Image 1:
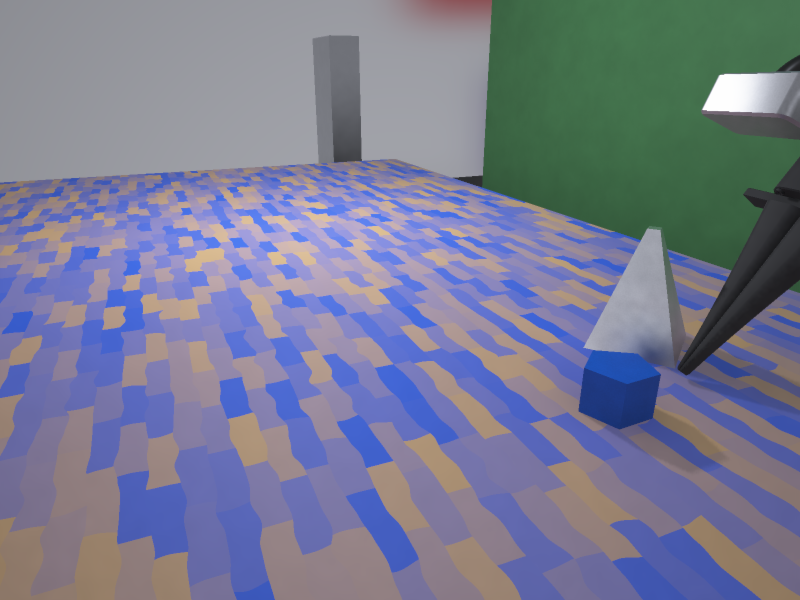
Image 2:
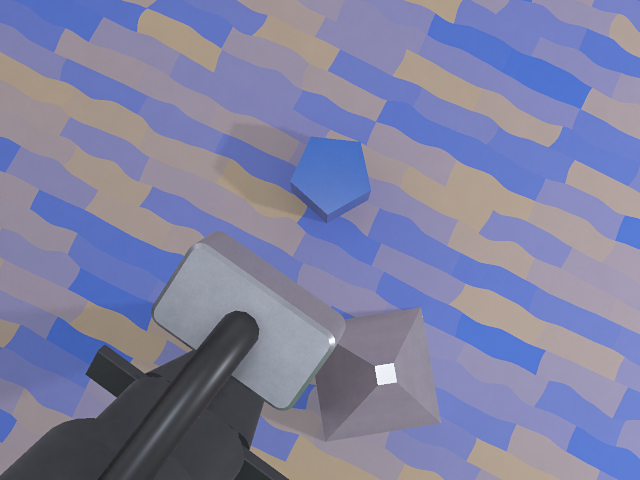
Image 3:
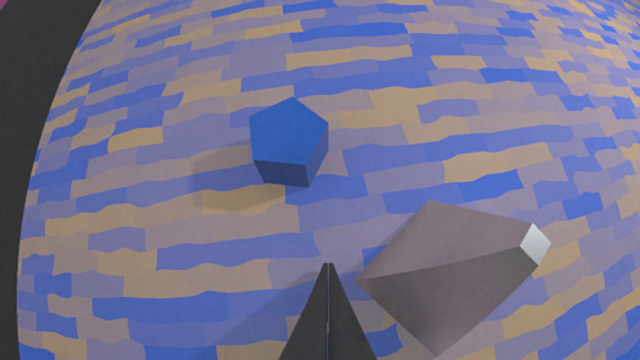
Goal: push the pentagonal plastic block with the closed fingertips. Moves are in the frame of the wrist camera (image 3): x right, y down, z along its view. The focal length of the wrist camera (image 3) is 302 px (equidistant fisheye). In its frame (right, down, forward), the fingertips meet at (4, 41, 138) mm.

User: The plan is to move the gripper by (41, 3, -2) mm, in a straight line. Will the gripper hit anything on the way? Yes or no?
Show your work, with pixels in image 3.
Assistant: Path of the gripper's tip: (328, 267) to (412, 272)
Height above the table: 4 mm to 4 mm
After 13 mm, a finger hits the solid steel pyramid at (361, 279).
Answer: Yes

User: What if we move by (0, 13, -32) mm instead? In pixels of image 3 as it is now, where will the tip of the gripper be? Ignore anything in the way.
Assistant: (330, 323)

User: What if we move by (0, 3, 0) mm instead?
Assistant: (328, 273)
